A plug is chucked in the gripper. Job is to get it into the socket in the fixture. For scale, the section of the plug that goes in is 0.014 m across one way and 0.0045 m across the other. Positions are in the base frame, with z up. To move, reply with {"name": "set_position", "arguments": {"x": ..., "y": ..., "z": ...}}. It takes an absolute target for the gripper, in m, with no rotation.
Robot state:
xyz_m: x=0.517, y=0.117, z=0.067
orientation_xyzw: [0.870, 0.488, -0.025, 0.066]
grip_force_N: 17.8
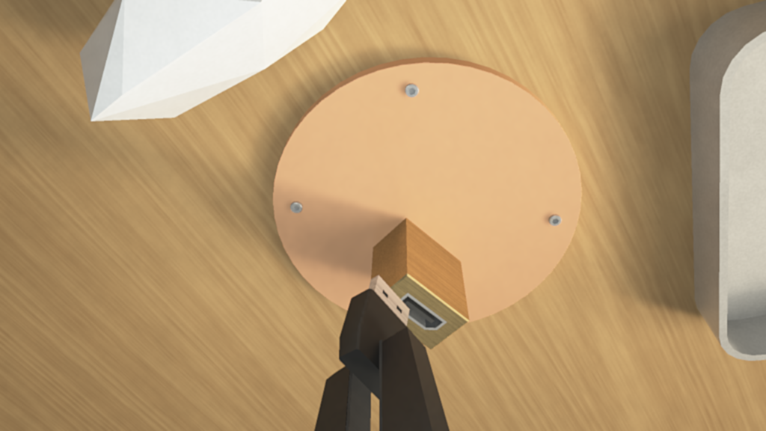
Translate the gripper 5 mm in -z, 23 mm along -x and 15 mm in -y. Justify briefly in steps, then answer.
Now at x=0.517, y=0.117, z=0.067
Move by x=-0.023, y=-0.015, z=-0.005
x: 0.517 - 0.023 = 0.494
y: 0.117 - 0.015 = 0.102
z: 0.067 - 0.005 = 0.062
So: {"name": "set_position", "arguments": {"x": 0.494, "y": 0.102, "z": 0.062}}

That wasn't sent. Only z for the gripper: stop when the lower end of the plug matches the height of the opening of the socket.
{"name": "set_position", "arguments": {"x": 0.517, "y": 0.117, "z": 0.060}}
